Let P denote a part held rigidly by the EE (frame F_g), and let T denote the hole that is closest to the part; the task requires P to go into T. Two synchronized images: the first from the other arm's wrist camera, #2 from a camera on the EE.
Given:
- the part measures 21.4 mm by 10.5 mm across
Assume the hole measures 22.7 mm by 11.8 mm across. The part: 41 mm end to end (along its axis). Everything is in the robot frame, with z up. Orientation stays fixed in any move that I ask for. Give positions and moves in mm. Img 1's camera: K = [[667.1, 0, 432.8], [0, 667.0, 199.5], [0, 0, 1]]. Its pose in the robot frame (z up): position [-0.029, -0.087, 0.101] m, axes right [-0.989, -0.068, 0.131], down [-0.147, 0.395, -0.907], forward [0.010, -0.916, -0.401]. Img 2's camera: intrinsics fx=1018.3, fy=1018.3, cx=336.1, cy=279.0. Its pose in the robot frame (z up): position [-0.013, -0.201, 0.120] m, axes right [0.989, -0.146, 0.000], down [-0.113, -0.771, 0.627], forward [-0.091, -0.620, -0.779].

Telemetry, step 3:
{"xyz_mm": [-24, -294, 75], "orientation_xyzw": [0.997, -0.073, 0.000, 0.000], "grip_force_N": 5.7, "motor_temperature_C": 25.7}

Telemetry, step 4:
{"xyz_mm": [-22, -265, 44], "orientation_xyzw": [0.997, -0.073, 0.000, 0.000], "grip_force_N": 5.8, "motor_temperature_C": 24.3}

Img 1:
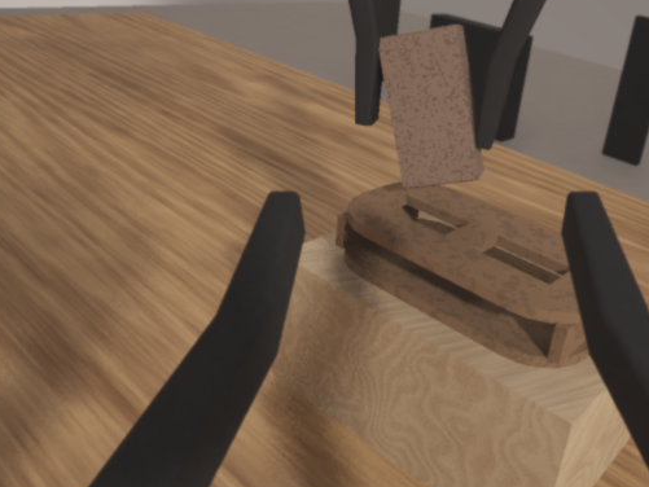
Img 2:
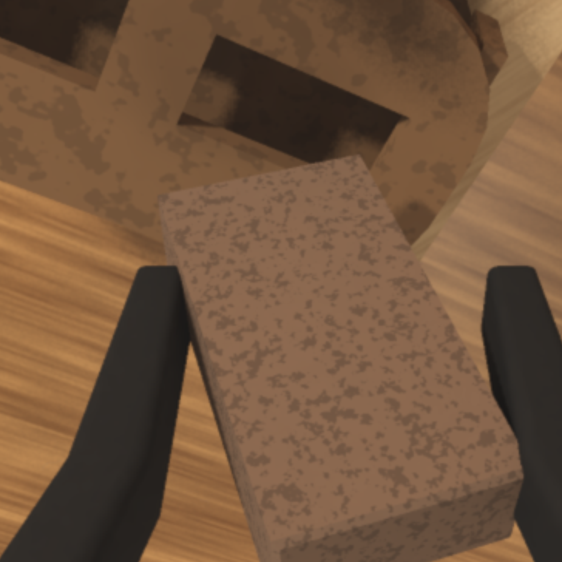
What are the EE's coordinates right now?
[-22, -265, 44]
